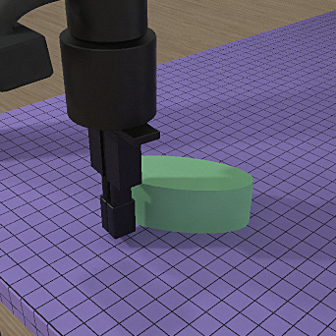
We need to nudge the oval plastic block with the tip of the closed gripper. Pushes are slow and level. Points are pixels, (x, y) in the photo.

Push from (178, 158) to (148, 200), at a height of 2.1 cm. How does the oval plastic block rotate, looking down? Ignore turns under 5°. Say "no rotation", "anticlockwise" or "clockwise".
anticlockwise
